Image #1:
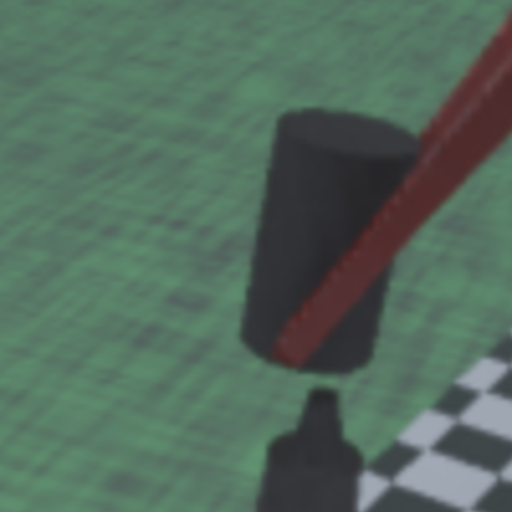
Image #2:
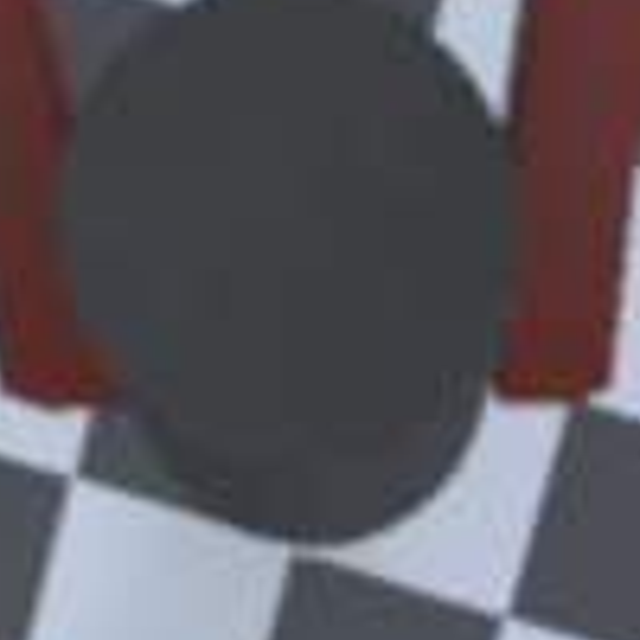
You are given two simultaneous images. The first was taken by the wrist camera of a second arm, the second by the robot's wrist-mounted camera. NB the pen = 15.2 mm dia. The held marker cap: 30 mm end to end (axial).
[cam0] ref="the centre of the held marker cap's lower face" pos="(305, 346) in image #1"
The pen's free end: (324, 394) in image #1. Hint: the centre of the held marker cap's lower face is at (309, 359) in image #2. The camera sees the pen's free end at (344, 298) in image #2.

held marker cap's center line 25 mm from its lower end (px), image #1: (341, 168)
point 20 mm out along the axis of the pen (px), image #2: (361, 230)
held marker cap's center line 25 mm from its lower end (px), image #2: (294, 251)
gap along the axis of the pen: 5.7 mm
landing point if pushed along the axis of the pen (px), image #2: (306, 374)
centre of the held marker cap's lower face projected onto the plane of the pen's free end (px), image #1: (300, 382)
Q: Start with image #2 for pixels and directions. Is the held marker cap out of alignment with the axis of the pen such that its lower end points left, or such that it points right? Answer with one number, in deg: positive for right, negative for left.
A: 3.0
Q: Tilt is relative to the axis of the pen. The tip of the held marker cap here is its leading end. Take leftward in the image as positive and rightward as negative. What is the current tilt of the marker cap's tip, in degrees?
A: -3.0°
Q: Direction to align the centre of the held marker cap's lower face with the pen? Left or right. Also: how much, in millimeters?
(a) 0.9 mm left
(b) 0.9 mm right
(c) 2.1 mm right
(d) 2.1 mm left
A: c
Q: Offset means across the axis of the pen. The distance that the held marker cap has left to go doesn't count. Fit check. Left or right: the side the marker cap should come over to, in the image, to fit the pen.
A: Right
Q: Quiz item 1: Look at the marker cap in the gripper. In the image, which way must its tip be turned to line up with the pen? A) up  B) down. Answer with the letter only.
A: A
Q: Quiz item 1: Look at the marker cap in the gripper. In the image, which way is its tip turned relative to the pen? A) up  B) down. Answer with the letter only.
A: B
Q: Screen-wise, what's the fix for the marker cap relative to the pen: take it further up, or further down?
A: Take it further up on the screen.
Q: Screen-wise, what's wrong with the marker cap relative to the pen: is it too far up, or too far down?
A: It's too far down on the screen.
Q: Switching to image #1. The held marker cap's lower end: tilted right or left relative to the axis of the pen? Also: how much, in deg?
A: left, 3.0°
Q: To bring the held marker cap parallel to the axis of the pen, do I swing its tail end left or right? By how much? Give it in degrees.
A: left, 3.0°
